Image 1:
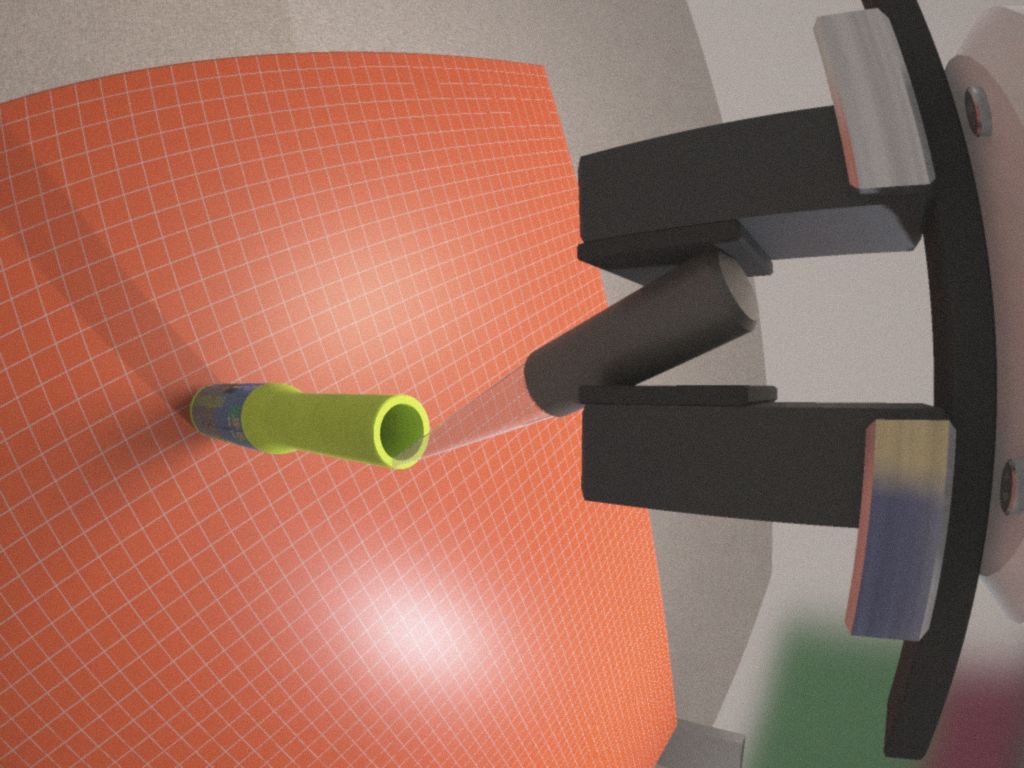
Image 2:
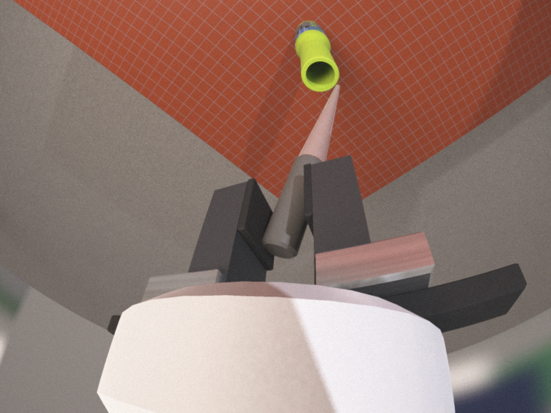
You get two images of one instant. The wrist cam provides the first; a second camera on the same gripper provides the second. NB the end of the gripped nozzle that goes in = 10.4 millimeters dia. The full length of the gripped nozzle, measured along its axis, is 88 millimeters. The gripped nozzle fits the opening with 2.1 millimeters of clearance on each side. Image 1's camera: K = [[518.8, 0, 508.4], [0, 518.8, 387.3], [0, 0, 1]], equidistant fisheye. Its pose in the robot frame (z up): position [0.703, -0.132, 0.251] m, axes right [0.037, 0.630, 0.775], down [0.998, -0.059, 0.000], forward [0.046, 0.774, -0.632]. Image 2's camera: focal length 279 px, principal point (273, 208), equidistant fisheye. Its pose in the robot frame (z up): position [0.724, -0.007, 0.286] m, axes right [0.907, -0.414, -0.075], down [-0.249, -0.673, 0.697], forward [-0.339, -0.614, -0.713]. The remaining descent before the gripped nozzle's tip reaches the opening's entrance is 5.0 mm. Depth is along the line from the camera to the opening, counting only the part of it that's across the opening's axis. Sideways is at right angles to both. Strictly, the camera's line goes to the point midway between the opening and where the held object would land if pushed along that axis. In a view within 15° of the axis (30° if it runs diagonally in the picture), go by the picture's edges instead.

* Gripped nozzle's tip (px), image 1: (395, 462)
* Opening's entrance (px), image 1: (402, 432)
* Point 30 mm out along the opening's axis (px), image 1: (492, 440)
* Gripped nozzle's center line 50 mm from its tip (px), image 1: (535, 391)
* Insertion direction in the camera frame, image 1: [-0.78, 0.00, 0.63]
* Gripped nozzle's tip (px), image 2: (337, 86)
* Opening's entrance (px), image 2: (320, 74)
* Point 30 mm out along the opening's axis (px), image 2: (325, 96)
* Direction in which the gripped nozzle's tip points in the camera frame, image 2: [0.34, -0.82, 0.47]
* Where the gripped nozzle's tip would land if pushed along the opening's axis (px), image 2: (336, 83)
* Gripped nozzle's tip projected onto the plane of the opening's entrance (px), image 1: (382, 460)
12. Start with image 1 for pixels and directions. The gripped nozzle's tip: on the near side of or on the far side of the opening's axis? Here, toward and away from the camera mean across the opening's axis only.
Near side
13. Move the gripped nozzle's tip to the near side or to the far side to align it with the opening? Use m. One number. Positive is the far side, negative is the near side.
+0.0053
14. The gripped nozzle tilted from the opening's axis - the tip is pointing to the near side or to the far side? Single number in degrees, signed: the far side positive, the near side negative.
+12
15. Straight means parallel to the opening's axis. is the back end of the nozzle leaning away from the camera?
no
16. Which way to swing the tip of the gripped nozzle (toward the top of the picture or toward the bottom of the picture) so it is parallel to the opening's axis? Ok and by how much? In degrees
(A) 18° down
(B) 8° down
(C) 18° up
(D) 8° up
C
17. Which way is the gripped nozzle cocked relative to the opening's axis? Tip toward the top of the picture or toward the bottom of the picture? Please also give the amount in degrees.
Down, 18°
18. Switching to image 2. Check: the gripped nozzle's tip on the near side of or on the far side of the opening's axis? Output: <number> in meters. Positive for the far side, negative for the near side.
+0.0066
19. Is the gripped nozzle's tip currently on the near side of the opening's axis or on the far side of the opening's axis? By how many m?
Far side, 0.0066 m
